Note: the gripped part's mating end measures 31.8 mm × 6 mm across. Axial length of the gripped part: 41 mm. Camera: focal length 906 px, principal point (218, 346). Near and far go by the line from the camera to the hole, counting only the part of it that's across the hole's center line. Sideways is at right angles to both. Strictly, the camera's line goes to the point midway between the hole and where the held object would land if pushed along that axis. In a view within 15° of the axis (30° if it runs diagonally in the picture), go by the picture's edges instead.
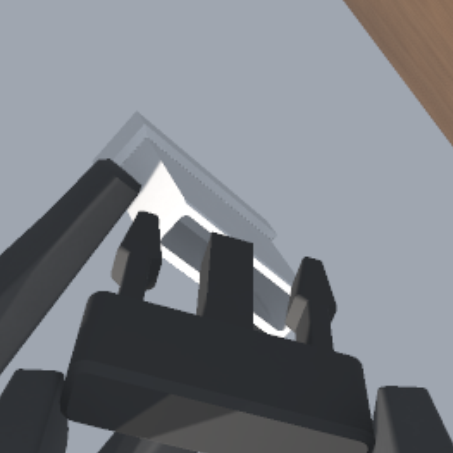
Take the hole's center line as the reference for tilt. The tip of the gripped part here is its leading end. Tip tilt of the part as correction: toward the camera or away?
As correction, the tip should be tilted 10° toward the camera.

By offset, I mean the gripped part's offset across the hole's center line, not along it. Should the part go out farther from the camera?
Yes

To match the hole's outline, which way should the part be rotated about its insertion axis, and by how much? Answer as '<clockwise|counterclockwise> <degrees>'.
clockwise 29

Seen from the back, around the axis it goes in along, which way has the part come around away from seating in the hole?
Counterclockwise

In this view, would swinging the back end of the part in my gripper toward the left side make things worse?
Yes

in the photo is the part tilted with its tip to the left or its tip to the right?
right
